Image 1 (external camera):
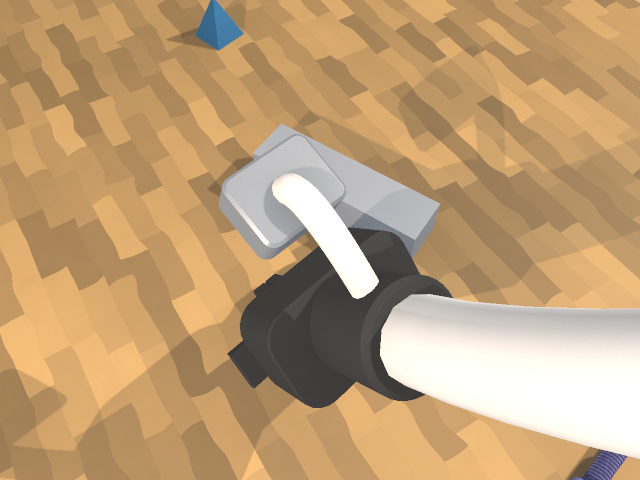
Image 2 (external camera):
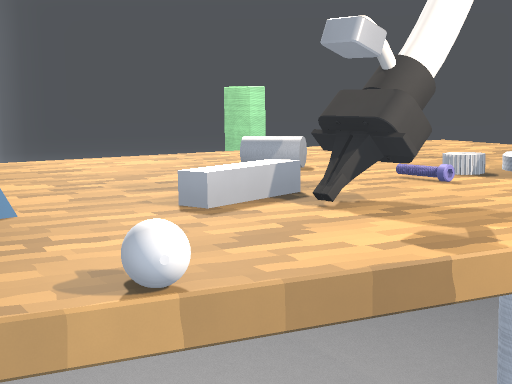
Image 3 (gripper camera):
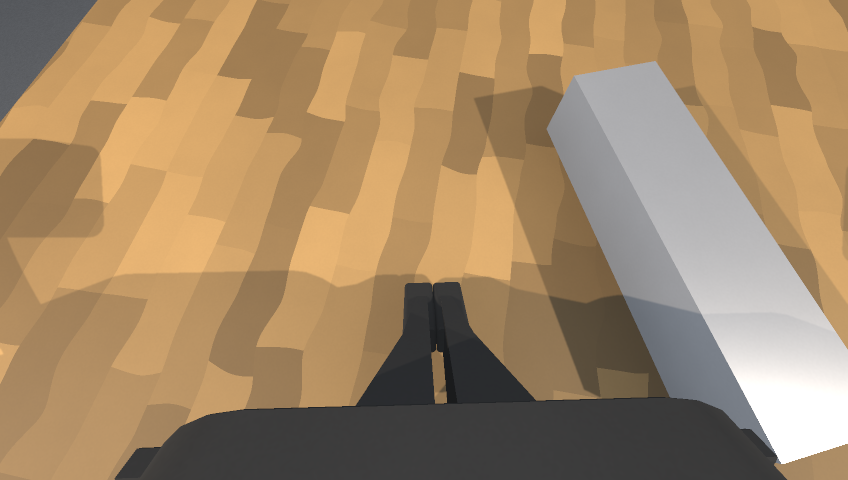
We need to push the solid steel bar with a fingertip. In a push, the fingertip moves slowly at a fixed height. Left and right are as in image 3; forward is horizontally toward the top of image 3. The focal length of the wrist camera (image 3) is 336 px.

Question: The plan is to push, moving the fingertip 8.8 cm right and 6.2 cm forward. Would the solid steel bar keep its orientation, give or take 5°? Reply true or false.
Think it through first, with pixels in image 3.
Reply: The push goes from (432, 293) to (633, 154).
In image 3, it goes mostly right.
The center of mass is at (671, 234). Projected to the push's height, it's at (657, 242).
The push's line passes above the center of mass.
Pushing right, above the center of mass, turns it clockwise.
Answer: false

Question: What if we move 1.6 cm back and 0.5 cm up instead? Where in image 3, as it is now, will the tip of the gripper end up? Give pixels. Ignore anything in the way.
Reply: (433, 336)

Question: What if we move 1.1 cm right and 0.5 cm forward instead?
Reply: (461, 279)

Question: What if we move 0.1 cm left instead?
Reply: (429, 293)

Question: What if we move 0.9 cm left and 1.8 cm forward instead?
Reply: (408, 247)
